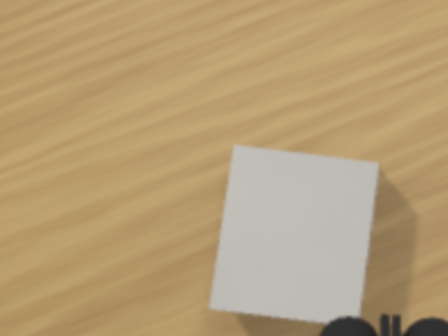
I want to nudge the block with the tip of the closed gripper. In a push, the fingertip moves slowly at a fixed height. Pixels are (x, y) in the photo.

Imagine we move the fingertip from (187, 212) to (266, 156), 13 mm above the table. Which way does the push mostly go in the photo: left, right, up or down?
right

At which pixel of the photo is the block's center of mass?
(300, 234)

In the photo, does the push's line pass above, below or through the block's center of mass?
Above it

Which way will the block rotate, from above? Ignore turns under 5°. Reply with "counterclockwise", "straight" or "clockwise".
clockwise
